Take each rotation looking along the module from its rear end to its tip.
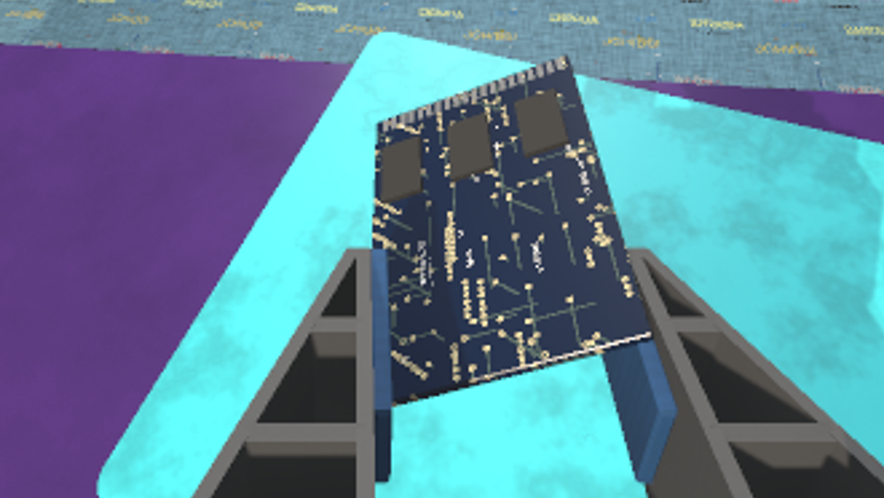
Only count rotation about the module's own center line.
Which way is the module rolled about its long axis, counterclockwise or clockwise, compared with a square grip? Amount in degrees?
counterclockwise, 27°

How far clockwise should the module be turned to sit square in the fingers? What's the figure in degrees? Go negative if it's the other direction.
27

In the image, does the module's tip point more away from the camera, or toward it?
away
